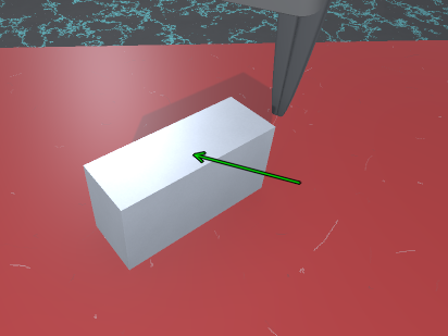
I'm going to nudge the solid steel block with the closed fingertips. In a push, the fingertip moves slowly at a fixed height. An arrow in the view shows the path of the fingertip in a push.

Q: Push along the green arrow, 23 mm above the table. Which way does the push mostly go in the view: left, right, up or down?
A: left

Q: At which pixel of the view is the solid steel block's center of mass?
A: (183, 177)

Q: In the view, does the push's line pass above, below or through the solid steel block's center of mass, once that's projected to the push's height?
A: Above it

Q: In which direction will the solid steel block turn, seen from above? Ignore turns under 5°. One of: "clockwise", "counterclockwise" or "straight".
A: counterclockwise
